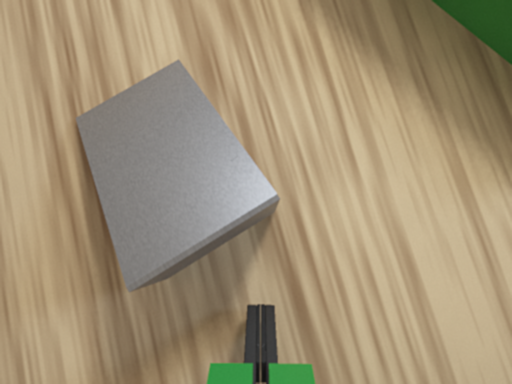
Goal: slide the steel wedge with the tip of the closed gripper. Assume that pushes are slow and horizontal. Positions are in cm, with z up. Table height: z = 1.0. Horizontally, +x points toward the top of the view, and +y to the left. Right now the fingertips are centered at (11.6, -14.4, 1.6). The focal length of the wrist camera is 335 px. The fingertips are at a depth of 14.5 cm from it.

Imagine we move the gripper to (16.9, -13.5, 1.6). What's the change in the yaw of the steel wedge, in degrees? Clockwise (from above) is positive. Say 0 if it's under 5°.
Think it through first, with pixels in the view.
The push goes from (260, 313) to (242, 191).
In the view, it goes mostly up.
The center of mass is at (180, 181). Projected to the push's height, it's at (184, 185).
The push's line passes right of the center of mass.
Pushing up, right of the center of mass, turns it counterclockwise.
Answer: -19
